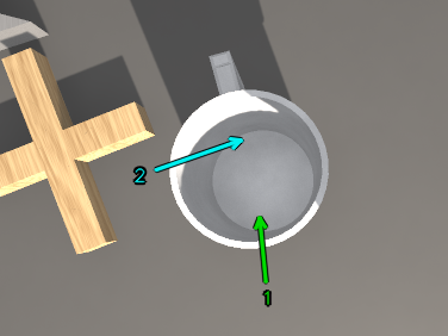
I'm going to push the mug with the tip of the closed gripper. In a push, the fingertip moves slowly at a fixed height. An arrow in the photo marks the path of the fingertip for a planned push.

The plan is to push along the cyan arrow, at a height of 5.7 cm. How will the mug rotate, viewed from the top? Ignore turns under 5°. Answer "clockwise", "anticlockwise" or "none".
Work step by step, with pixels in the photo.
The push goes from [156, 169] to [240, 140].
In the photo, it goes mostly right.
The center of mass is at [256, 168].
The push's line passes above the center of mass.
Pushing right, above the center of mass, turns it clockwise.
Answer: clockwise
